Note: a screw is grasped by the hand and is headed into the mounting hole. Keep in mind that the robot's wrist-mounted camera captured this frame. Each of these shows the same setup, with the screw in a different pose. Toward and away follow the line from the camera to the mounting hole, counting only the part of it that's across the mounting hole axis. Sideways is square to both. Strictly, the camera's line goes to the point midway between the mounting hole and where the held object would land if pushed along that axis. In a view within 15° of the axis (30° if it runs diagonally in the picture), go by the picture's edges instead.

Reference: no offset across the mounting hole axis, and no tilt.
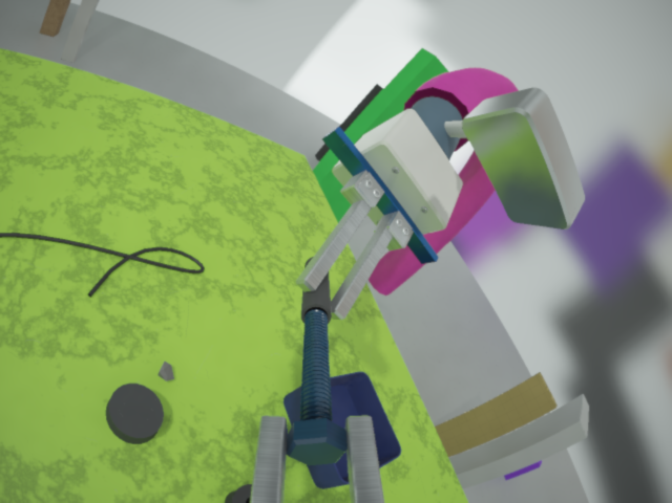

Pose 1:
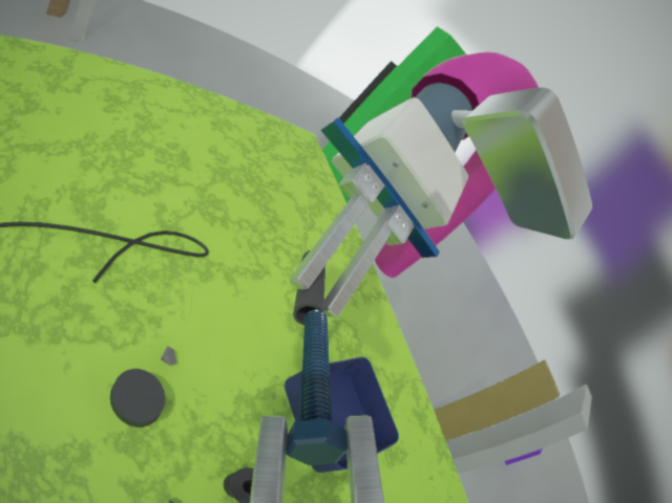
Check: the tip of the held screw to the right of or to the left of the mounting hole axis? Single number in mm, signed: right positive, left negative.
4.1
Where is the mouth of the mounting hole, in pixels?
(308, 315)
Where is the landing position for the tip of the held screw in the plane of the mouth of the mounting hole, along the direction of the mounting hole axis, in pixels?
(316, 315)
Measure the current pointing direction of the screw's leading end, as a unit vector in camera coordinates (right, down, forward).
[-0.05, -0.43, 0.90]

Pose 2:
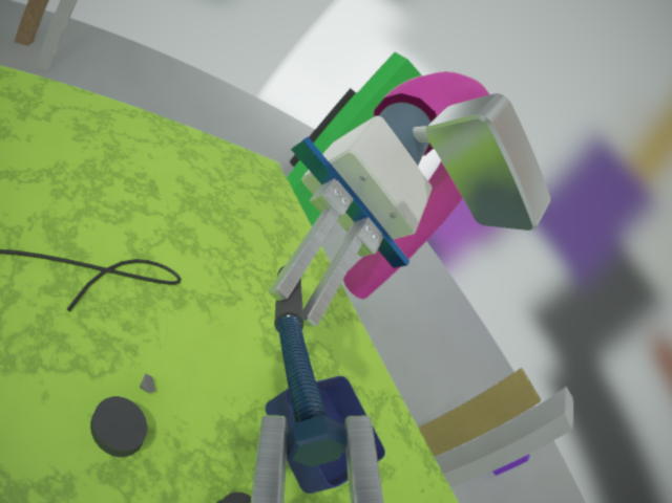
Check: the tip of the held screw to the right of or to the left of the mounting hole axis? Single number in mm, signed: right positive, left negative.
-0.1
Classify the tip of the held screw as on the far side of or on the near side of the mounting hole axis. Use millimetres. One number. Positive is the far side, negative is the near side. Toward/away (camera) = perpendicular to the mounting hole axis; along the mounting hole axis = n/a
-3.0
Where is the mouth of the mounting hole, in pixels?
(289, 324)
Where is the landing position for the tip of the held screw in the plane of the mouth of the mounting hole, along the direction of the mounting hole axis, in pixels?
(288, 319)
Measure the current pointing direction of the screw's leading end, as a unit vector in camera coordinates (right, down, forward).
[-0.24, -0.39, 0.89]

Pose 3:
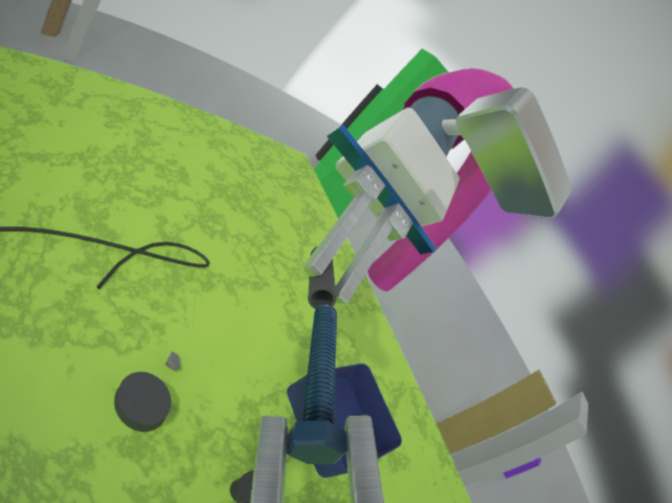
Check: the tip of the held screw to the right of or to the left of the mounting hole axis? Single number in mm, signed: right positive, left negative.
1.7
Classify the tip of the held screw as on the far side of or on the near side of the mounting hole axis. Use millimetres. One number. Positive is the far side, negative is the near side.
-2.7
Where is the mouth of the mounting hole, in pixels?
(322, 299)
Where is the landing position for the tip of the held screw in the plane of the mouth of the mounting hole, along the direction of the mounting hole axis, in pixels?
(325, 295)
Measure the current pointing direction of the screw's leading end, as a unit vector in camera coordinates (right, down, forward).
[0.02, -0.48, 0.88]

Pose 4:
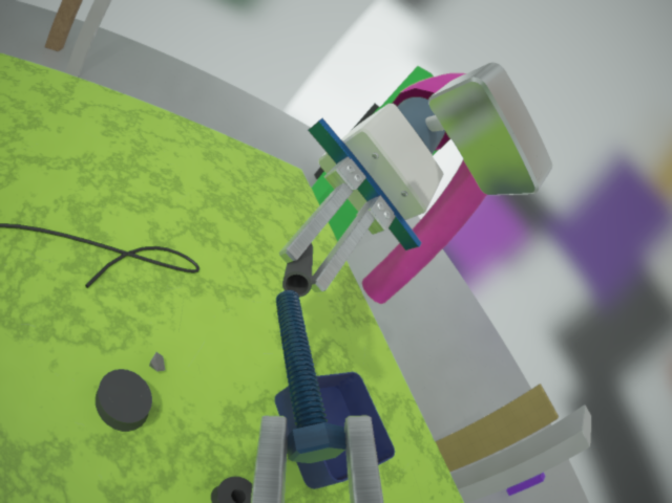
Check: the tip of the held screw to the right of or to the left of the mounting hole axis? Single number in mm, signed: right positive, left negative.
-3.8
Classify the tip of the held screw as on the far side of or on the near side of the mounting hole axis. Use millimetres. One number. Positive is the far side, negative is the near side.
-1.7
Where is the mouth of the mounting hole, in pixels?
(296, 284)
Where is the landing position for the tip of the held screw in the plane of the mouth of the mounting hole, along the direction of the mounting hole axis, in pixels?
(290, 280)
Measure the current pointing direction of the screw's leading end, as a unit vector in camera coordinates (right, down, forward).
[-0.23, -0.61, 0.76]

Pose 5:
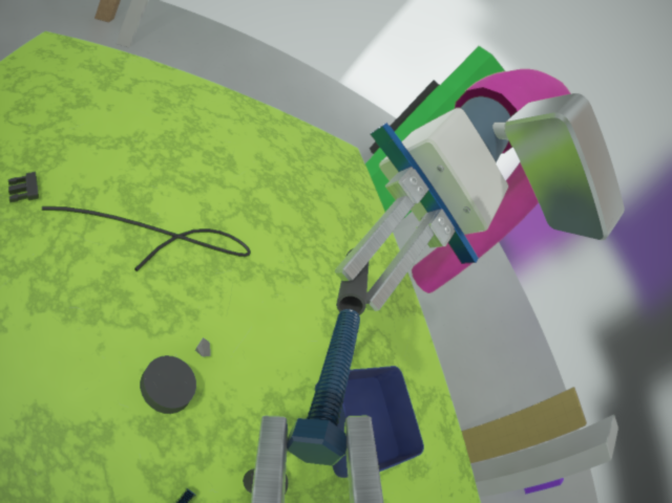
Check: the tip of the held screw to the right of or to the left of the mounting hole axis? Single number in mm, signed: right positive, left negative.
0.0
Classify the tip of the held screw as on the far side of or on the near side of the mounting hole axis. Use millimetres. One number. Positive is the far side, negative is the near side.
0.0
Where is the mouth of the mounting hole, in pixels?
(350, 305)
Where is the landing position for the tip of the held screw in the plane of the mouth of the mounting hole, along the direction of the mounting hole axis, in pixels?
(350, 305)
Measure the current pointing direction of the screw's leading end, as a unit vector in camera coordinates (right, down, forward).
[0.18, -0.44, 0.88]

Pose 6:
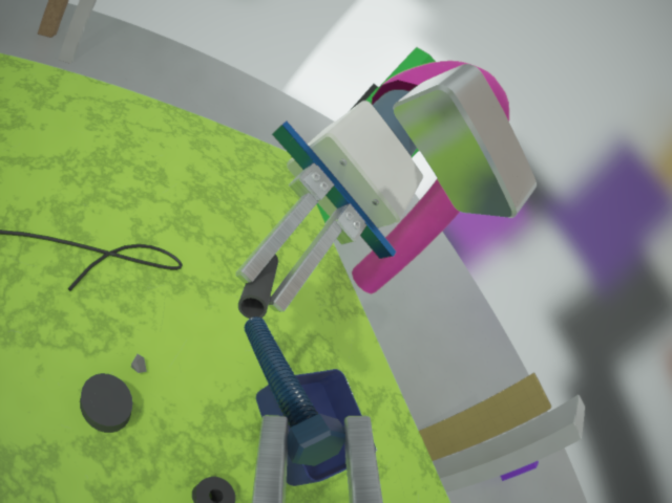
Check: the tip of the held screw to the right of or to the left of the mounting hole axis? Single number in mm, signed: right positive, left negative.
3.6
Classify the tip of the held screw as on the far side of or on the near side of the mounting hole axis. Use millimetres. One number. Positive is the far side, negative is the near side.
2.9
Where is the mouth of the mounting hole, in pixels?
(252, 307)
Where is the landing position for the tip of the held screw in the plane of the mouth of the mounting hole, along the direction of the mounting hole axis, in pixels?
(257, 313)
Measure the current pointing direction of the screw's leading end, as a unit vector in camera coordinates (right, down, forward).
[-0.47, -0.38, 0.80]

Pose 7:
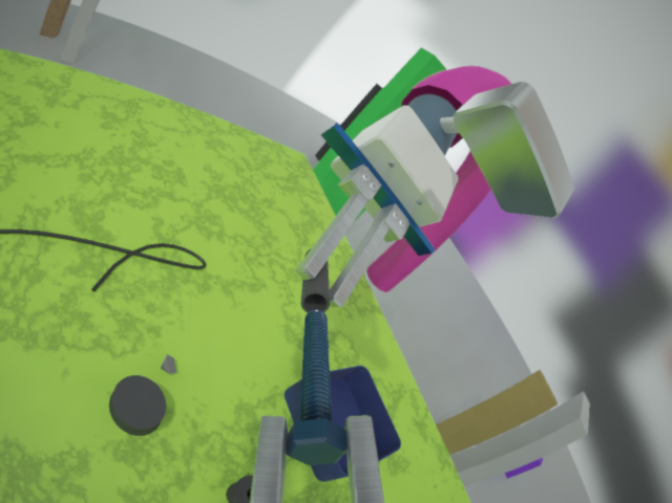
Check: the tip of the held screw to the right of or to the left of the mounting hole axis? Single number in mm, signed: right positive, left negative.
0.4
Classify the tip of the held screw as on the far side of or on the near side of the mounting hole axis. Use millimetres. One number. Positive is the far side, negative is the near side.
2.2
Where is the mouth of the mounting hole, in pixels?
(315, 303)
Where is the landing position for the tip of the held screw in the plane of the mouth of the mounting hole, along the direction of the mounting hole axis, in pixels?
(316, 306)
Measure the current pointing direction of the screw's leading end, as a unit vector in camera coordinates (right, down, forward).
[-0.05, -0.43, 0.90]
